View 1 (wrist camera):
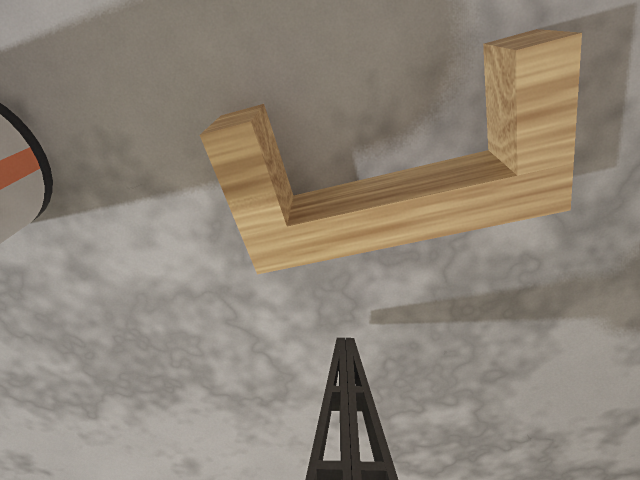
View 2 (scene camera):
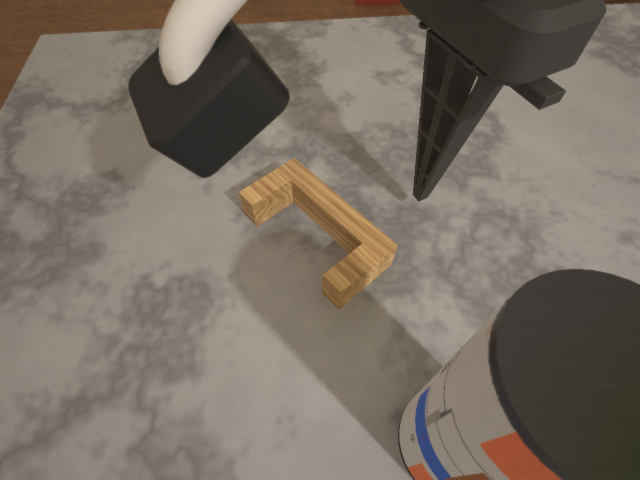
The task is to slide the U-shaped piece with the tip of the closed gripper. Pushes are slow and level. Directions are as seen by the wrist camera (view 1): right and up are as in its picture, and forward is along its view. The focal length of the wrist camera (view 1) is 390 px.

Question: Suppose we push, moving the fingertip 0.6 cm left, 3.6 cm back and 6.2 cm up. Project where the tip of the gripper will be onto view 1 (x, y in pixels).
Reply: (331, 177)

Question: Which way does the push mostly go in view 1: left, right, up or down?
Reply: up

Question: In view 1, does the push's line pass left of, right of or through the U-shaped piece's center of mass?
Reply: Left of it

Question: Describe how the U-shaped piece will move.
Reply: It slides, and turns clockwise by about 25° (seen from above).
